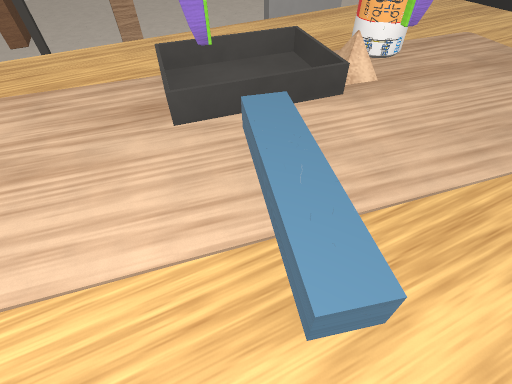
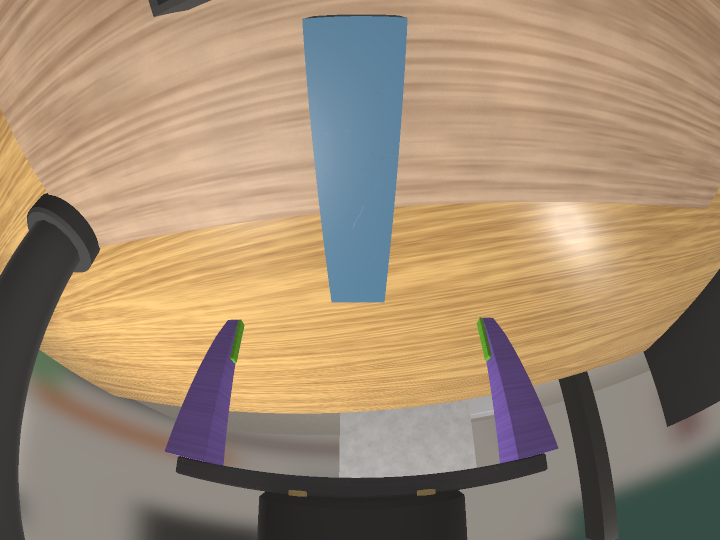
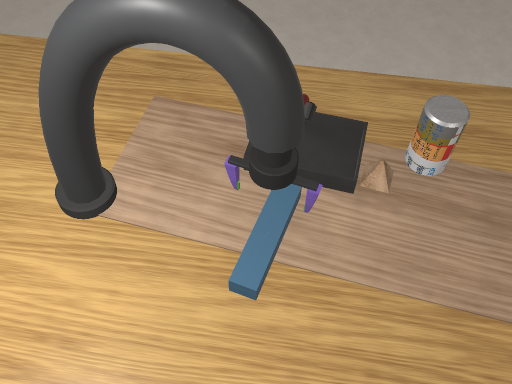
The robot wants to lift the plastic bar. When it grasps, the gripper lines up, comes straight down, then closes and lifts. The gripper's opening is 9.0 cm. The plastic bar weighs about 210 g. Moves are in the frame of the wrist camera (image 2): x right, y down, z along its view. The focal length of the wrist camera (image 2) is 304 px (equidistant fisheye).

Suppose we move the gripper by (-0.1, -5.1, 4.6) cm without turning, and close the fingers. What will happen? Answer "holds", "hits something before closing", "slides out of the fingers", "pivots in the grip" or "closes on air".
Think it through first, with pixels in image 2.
Open fingertips: (273, 211) and (442, 210)
Their height above the table: 3.5 cm
Way in: clear.
Between the pads: nothing. They close 0.5 cm short of it.
Answer: closes on air

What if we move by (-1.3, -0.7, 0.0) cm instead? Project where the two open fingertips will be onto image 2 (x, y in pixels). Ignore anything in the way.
(214, 302) and (447, 301)

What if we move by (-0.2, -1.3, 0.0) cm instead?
(237, 289) and (473, 287)

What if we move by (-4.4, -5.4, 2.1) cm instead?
(182, 201) and (363, 191)

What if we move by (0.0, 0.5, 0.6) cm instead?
(249, 332) and (471, 330)

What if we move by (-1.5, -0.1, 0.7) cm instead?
(218, 314) and (437, 315)

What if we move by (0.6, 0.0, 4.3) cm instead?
(285, 308) and (458, 306)

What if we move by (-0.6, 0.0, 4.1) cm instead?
(261, 308) and (436, 307)

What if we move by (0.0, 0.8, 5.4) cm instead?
(279, 319) and (441, 318)
